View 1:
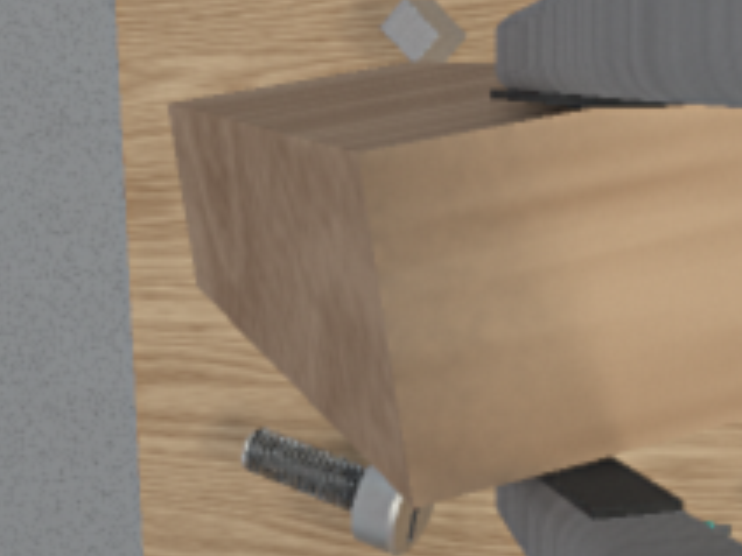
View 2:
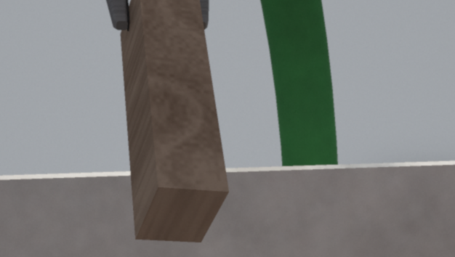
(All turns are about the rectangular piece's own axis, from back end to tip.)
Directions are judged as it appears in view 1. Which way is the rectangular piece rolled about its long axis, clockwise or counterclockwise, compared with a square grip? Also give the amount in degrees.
counterclockwise, 9.2°
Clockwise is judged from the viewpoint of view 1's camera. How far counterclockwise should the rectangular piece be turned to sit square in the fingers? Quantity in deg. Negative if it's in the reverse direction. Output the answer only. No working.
-9.2
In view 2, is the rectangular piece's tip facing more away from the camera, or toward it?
toward
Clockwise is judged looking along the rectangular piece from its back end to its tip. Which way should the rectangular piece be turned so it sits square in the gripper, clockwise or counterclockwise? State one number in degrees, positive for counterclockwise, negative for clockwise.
-9.2
